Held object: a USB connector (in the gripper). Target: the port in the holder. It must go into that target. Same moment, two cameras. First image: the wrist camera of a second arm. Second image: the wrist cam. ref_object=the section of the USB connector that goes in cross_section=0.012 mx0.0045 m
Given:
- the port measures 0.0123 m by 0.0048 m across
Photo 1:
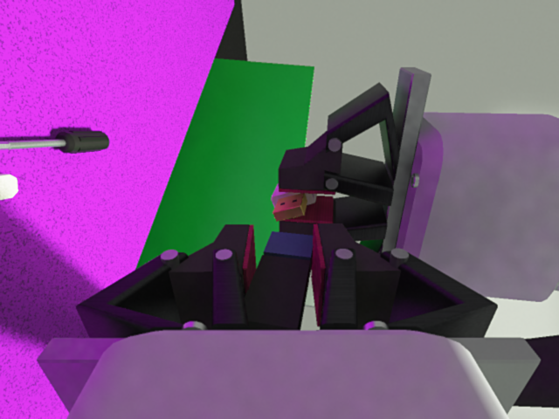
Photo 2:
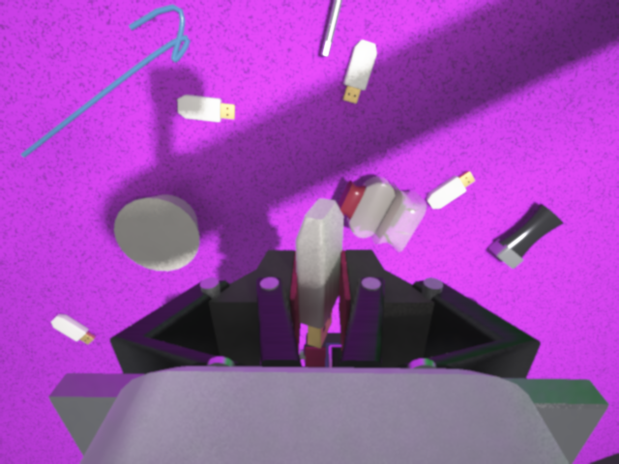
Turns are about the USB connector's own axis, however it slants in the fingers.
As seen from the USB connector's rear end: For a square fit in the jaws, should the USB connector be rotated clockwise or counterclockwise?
counterclockwise
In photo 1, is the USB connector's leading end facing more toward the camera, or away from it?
toward
